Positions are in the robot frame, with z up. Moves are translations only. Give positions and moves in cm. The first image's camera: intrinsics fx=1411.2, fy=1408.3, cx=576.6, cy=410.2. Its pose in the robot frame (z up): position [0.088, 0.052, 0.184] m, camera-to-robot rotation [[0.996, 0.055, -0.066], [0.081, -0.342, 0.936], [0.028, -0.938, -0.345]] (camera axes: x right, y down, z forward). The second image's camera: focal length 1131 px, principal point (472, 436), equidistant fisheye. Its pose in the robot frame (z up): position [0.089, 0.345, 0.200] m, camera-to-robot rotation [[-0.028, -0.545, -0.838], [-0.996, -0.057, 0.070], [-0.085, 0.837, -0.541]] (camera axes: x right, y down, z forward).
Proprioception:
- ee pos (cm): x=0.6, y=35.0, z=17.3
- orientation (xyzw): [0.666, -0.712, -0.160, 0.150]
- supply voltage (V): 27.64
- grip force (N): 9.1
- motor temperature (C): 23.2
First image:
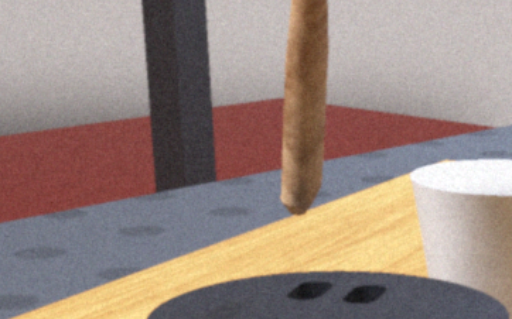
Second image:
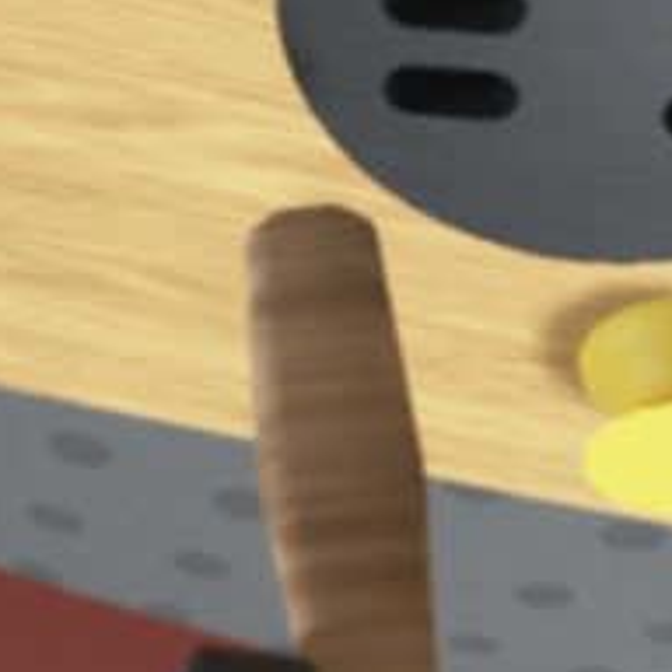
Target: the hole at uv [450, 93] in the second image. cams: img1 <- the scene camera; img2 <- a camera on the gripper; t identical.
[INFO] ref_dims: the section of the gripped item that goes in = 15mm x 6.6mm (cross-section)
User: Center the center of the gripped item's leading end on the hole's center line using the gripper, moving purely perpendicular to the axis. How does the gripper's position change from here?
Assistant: x=0.5, y=-1.5, z=0.0
